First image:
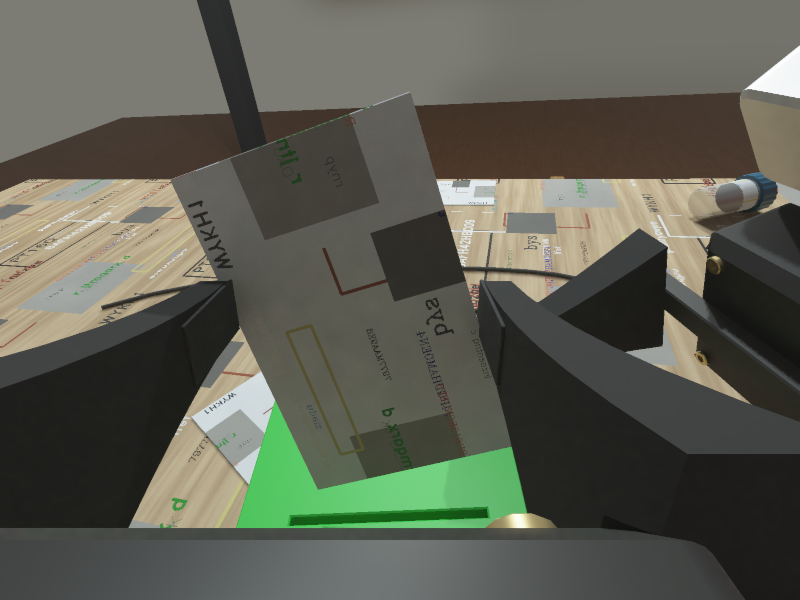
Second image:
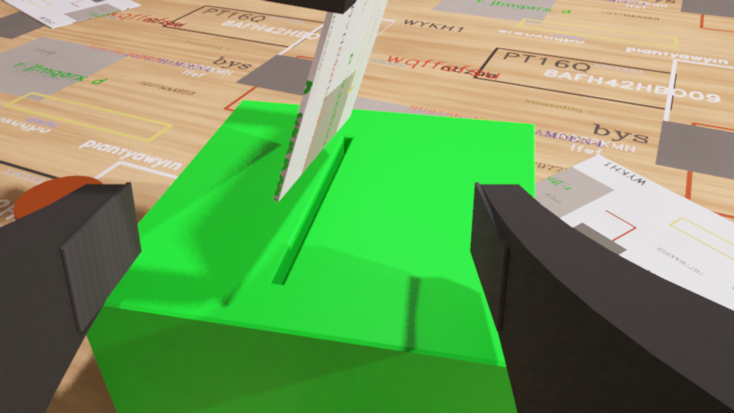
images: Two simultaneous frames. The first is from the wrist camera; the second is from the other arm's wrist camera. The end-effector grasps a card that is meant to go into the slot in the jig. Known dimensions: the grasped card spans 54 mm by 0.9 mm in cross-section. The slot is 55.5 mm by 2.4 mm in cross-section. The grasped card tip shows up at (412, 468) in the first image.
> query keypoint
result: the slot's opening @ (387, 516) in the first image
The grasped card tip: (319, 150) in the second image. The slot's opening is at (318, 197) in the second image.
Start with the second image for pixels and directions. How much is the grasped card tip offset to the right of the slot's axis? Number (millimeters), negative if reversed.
0.8
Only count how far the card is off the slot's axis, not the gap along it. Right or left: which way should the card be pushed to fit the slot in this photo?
It should be pushed to the left.
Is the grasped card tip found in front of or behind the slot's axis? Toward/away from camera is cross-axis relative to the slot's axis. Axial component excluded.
in front
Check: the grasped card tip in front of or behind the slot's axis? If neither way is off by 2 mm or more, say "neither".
in front
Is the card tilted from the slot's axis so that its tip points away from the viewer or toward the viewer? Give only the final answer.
toward
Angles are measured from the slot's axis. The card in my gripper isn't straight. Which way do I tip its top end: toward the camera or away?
Toward the camera.
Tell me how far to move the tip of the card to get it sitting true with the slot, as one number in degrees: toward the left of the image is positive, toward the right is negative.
-20°
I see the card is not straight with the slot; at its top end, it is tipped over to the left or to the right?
It is tipped to the right.
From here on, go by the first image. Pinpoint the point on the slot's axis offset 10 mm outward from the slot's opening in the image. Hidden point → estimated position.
(383, 497)
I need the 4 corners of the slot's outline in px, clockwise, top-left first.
(290, 516), (486, 508), (488, 516), (288, 525)
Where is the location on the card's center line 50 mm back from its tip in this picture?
(346, 296)
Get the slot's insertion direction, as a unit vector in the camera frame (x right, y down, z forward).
[0.09, 0.81, 0.58]
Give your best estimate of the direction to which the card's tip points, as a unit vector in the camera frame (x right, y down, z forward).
[0.31, 0.90, 0.30]
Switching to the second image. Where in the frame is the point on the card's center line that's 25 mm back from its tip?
(359, 21)
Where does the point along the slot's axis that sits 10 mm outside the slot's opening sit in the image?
(315, 157)
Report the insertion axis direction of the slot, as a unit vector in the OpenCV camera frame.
[0.02, 0.81, 0.58]
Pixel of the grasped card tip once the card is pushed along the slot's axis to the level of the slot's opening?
(324, 222)
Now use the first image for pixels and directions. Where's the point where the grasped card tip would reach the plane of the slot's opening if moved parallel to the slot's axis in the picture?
(417, 502)
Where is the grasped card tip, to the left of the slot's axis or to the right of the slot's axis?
right
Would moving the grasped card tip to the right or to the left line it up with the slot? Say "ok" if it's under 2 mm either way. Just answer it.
left
